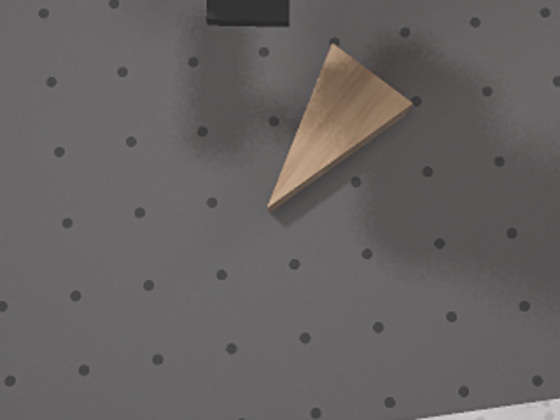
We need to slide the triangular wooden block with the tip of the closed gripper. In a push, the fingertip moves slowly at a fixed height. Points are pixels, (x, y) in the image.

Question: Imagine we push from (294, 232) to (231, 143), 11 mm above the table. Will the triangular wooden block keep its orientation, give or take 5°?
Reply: No
